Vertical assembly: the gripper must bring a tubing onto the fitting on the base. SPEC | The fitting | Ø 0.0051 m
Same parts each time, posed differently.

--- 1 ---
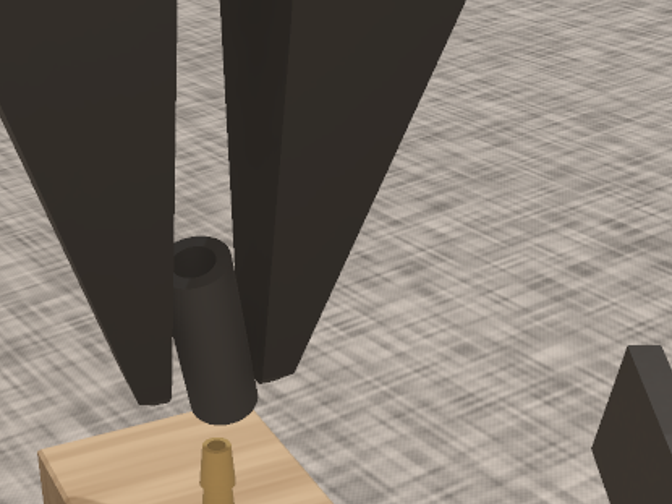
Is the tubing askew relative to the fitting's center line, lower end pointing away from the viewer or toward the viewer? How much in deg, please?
away, 16°
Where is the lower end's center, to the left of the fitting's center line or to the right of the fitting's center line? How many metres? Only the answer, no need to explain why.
right, 0.0012 m
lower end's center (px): (224, 400)

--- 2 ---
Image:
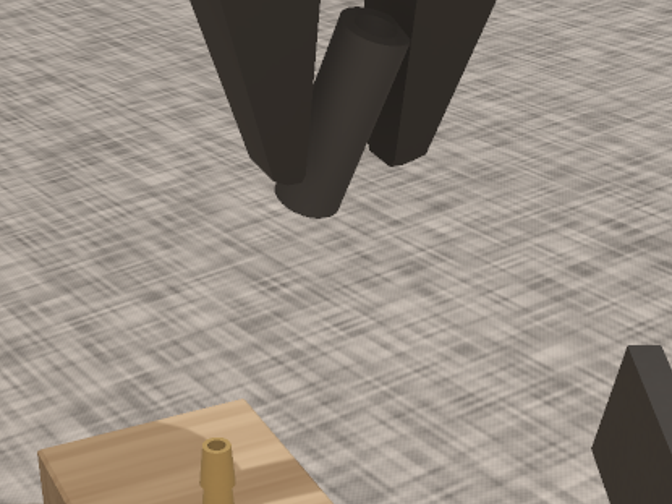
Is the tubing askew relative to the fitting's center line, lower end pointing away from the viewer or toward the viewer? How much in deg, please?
away, 9°
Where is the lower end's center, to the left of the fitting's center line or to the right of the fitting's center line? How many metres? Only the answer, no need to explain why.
right, 0.0121 m
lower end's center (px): (306, 199)

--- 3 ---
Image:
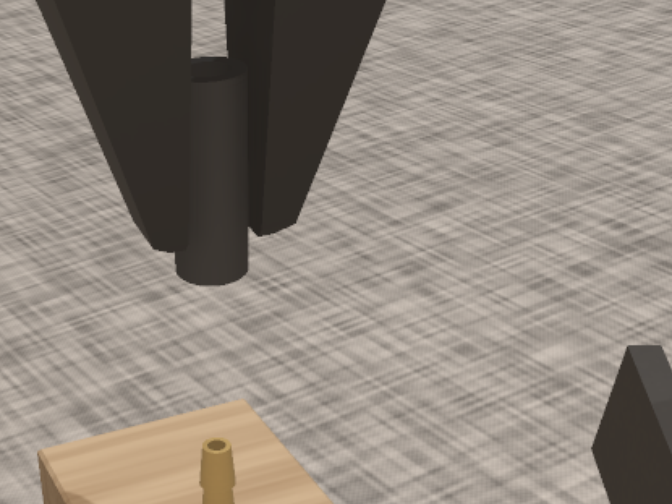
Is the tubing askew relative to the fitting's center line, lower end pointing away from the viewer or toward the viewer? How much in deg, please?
0°
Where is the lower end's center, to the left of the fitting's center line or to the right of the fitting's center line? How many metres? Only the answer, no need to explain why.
0.0000 m
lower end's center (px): (212, 270)

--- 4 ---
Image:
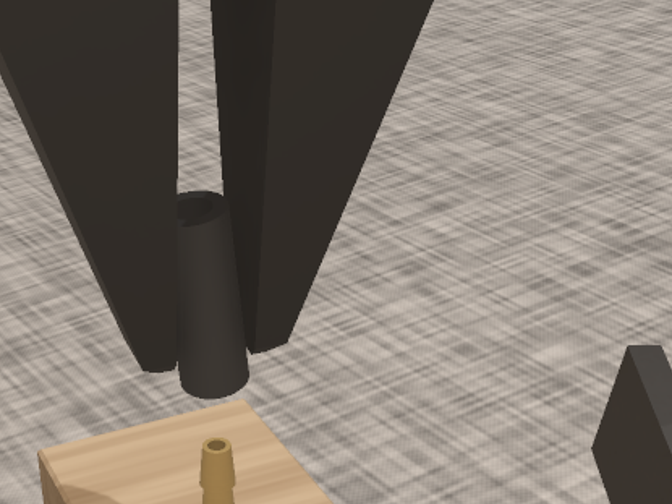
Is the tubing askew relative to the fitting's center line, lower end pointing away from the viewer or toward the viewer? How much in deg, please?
away, 3°
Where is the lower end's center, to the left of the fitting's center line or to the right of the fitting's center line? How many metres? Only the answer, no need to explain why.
0.0000 m
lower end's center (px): (215, 380)

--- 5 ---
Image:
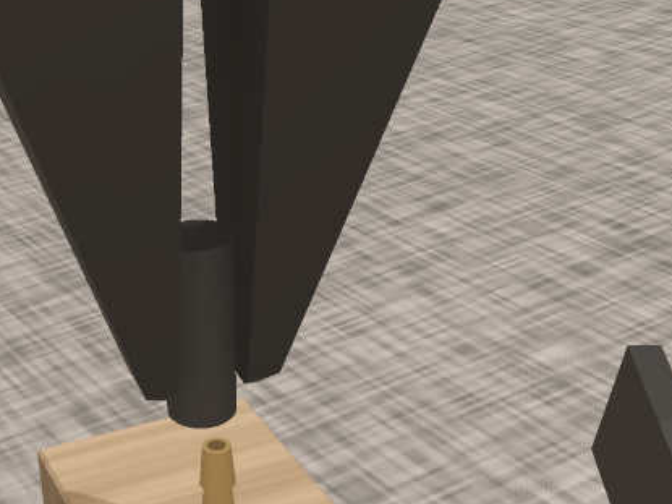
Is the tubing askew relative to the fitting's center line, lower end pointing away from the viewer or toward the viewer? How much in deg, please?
0°
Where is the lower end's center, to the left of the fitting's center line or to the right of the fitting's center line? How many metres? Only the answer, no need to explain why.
left, 0.0018 m
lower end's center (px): (202, 410)

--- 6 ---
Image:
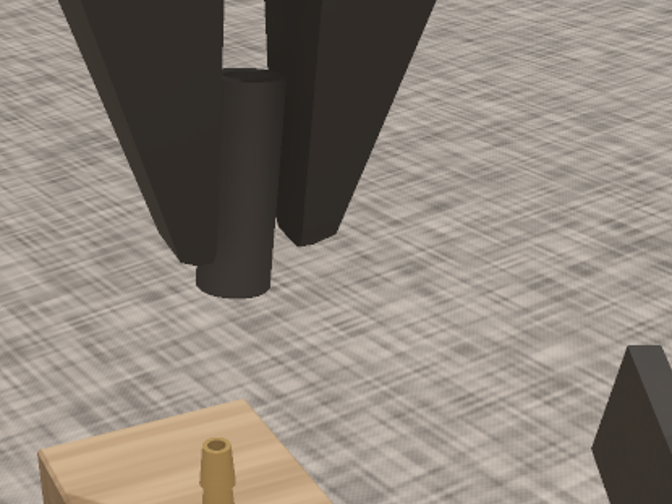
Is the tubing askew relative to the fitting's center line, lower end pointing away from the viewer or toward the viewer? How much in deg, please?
toward, 8°
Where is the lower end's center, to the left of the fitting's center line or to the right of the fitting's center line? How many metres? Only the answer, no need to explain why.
right, 0.0025 m
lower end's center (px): (232, 287)

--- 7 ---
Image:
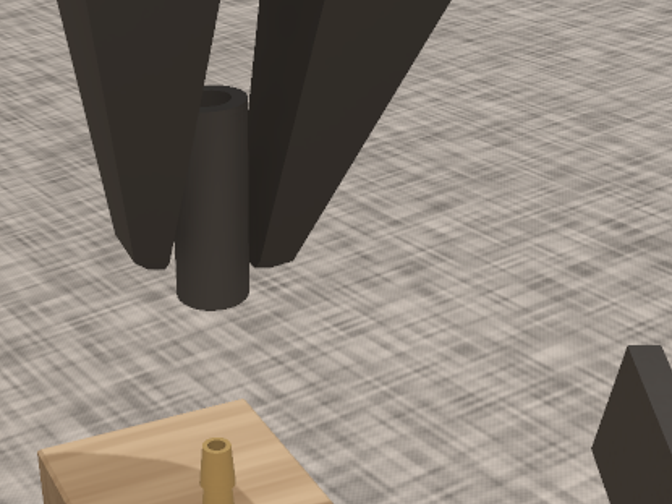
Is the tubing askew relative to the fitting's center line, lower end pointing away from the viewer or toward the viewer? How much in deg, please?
0°
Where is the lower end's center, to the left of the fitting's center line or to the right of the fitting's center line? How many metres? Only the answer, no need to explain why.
0.0000 m
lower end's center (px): (213, 294)

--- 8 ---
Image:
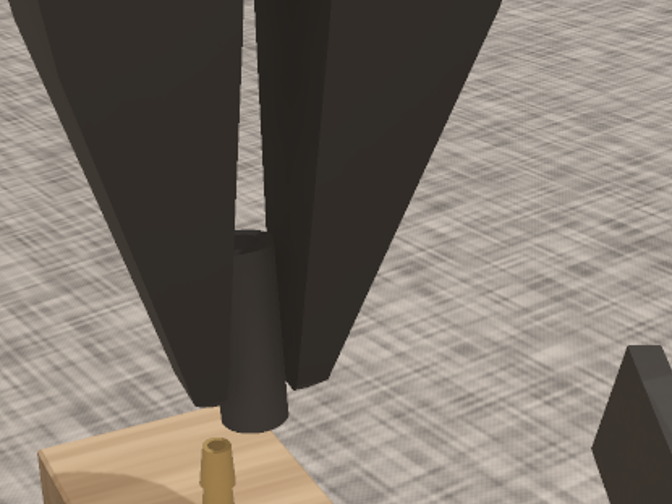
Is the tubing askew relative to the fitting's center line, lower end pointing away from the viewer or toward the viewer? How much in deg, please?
toward, 5°
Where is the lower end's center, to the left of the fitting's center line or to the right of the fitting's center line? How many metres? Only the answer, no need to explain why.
right, 0.0053 m
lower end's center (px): (255, 418)
